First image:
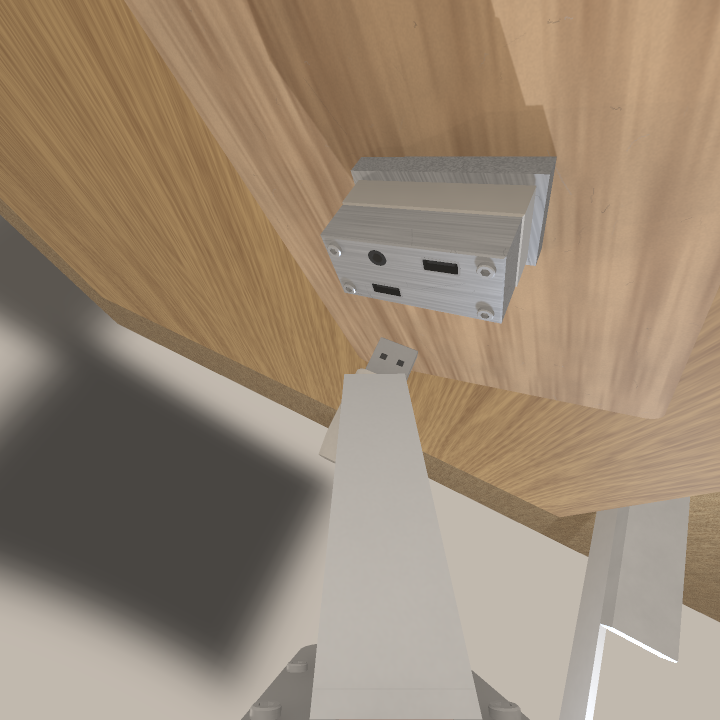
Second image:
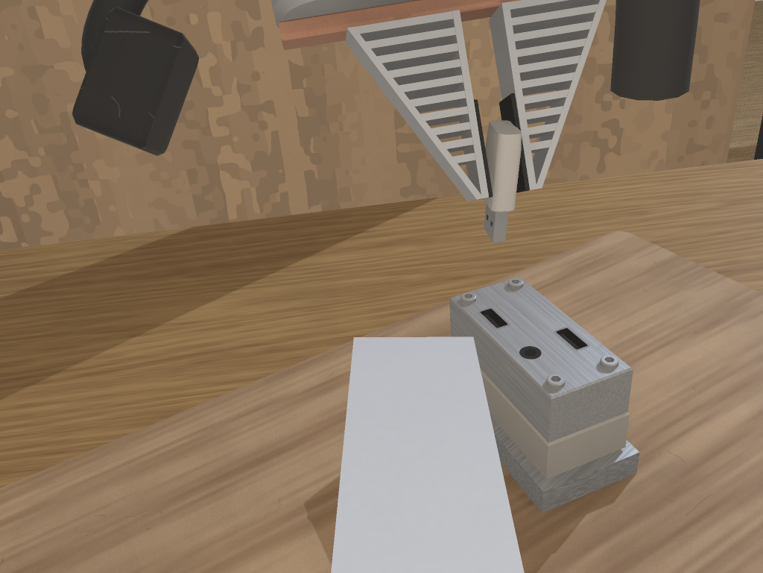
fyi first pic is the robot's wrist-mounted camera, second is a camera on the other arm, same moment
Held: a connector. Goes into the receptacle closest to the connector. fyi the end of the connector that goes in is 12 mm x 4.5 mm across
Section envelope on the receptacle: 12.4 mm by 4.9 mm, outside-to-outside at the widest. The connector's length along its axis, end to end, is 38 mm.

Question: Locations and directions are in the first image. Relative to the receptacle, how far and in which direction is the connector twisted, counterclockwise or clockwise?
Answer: It's twisted 15° clockwise.
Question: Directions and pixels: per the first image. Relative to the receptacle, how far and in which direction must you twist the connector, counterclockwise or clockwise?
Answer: Twist it 15° counterclockwise.
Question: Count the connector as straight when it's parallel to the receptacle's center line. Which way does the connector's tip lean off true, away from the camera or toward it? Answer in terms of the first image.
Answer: Toward
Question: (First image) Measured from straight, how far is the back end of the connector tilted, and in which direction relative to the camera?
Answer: 5°, away from the camera
